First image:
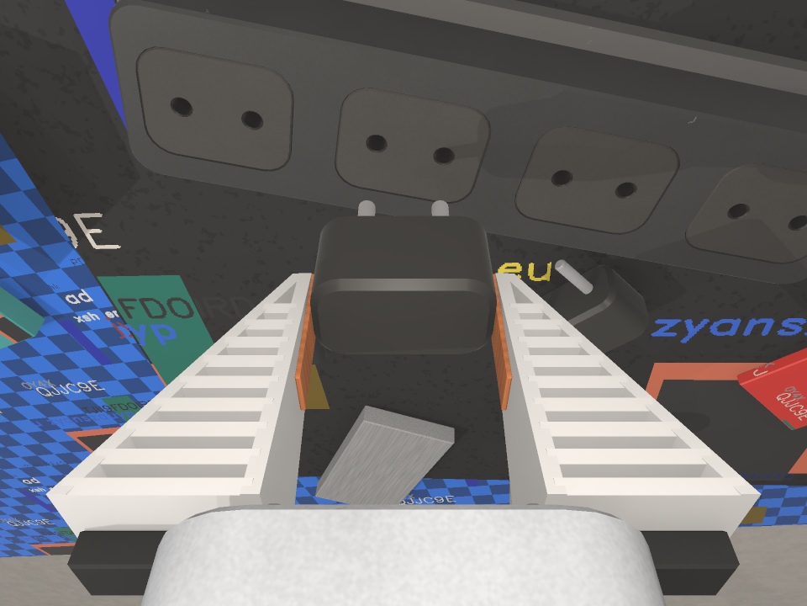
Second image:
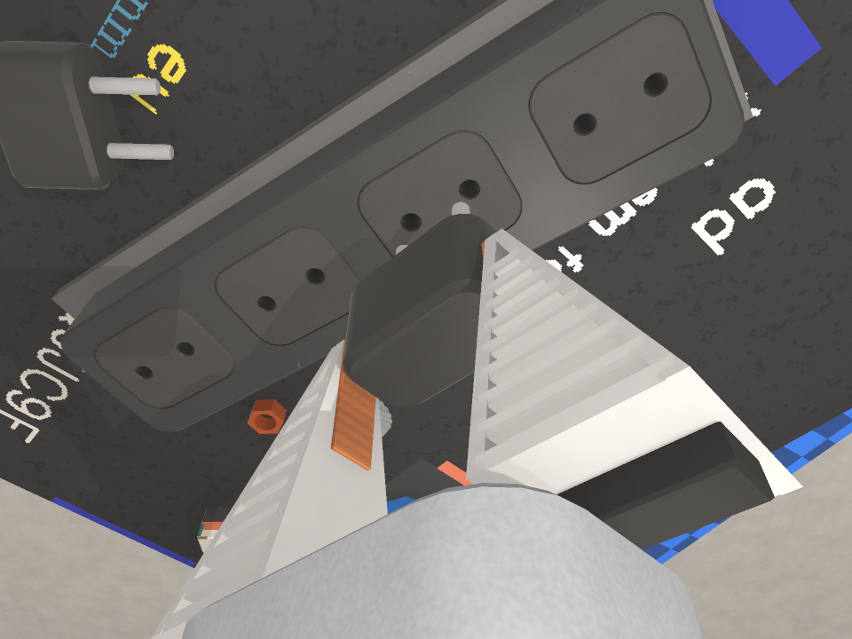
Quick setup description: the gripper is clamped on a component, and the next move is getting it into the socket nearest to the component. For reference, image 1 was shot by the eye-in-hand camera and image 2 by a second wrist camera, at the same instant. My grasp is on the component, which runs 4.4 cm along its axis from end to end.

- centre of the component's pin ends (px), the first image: [403, 206]
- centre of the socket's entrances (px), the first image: [410, 150]
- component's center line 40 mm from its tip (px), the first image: [403, 311]
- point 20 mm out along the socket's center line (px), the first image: [405, 195]
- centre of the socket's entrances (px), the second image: [439, 206]
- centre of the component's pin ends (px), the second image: [431, 230]
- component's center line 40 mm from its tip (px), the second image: [433, 342]
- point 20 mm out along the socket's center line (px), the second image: [440, 241]
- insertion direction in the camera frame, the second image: [0.01, -0.59, 0.81]
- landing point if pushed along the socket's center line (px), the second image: [432, 195]
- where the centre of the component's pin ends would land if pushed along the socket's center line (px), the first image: [408, 161]
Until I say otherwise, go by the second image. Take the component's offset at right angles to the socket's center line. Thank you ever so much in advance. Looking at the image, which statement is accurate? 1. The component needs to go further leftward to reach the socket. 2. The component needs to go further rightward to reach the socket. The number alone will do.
2
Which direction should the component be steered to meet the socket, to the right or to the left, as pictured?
It should be steered to the right.
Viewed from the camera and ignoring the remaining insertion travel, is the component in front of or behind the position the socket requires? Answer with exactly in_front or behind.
in_front
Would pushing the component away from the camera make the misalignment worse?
No
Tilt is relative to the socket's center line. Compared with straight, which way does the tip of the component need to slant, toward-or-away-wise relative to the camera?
Away from the camera
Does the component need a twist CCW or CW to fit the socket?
It needs a 10.1° twist CW.
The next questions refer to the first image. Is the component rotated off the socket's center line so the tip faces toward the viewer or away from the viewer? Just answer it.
away
